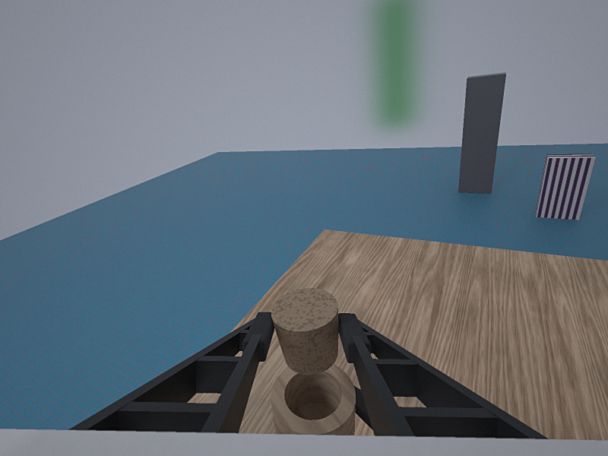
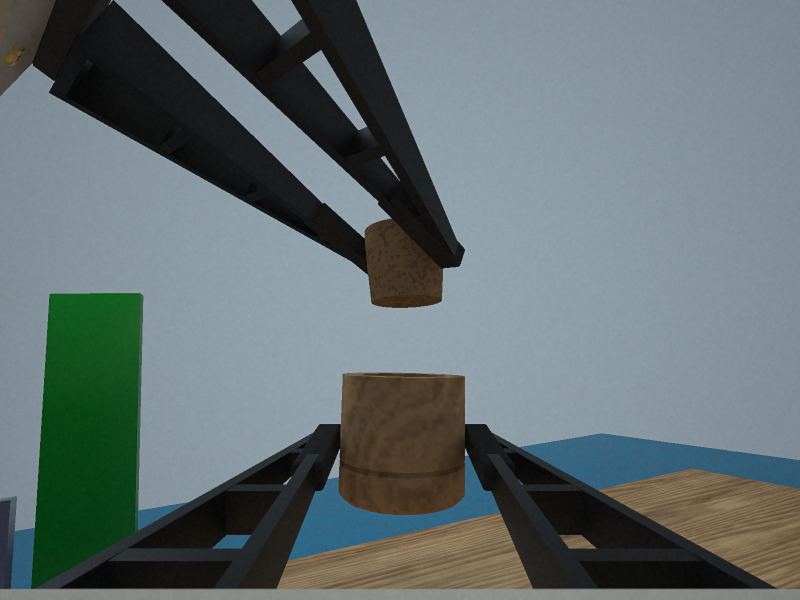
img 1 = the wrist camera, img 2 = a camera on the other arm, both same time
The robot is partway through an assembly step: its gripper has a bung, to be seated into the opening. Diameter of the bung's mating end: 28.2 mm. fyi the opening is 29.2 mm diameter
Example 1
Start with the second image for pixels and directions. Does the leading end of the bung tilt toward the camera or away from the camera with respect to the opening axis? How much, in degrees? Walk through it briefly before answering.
Leading end at (406, 301)
20 mm back along its center line: (404, 249)
If it were straight, that would be at (407, 248)
The difference has a component of 0.7 px away from the camera
At about 0.69 px/mm, that's 0.7 / 0.69 = 1.0 mm
Its tail end leans asin(1.0 / 20) = 3° that way, so its leading end points toward the camera
=> toward, 3°
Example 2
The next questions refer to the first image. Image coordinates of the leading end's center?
(311, 352)
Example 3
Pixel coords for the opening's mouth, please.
(312, 392)
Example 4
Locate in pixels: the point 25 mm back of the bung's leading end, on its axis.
(304, 310)
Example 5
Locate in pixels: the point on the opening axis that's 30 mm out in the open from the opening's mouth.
(310, 348)
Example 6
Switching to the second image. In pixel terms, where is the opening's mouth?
(403, 374)
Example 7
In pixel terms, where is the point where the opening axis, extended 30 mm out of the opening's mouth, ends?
(405, 291)
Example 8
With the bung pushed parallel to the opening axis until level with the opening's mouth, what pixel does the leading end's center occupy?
(405, 374)
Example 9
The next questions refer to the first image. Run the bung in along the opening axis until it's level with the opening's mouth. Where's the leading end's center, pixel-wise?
(313, 391)
